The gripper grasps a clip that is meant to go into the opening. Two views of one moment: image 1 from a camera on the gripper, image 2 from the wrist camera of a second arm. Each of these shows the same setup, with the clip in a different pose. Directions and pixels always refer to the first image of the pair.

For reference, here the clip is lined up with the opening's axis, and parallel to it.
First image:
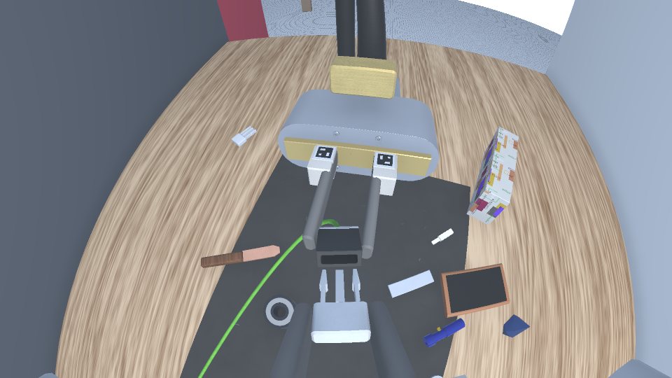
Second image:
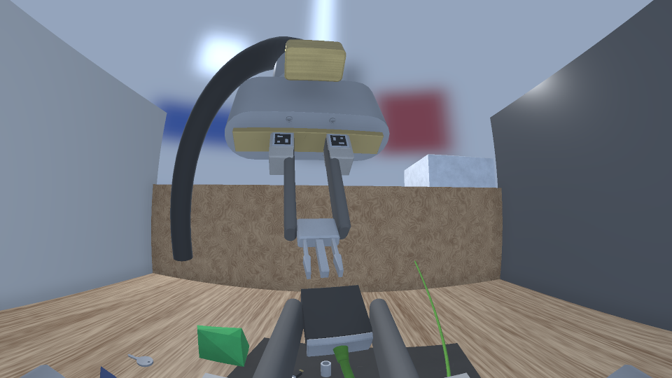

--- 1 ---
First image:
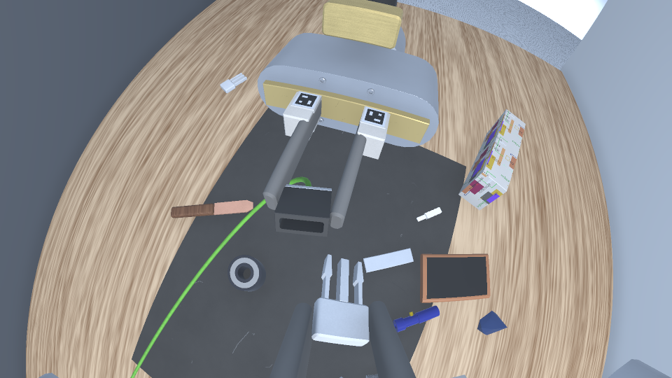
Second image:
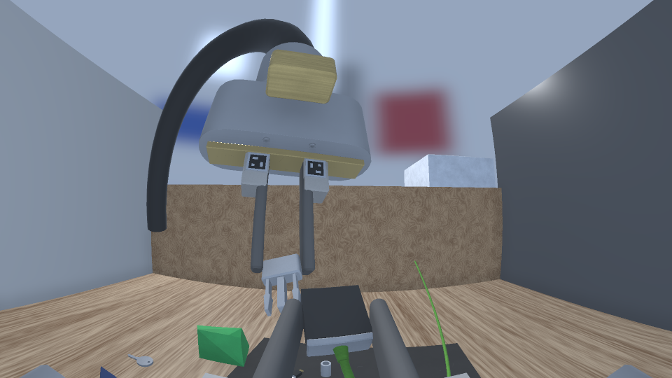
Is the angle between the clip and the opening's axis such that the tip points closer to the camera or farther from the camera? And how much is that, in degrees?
8.8° closer
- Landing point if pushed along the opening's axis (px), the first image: (343, 256)

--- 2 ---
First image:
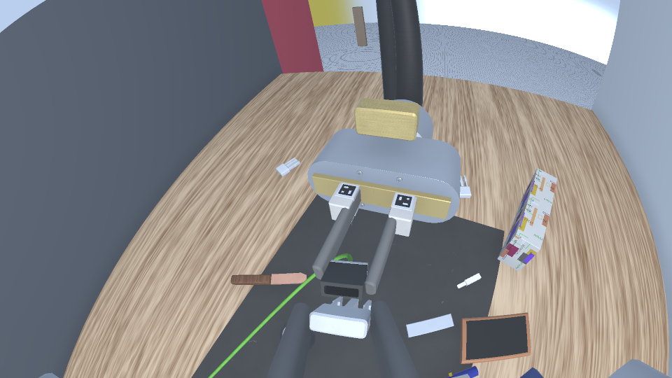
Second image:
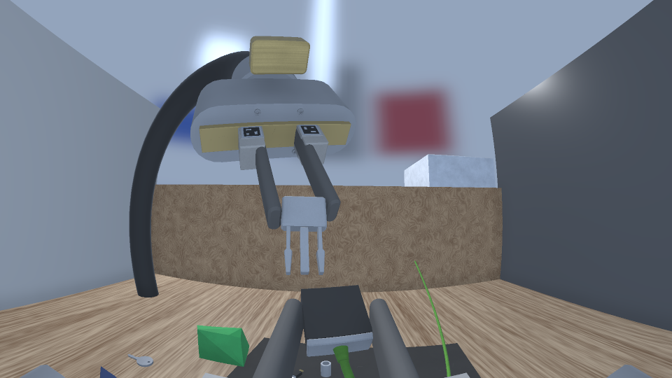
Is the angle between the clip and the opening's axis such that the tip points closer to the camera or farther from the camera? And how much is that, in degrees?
24.6° farther
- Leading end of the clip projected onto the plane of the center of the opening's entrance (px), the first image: (357, 290)
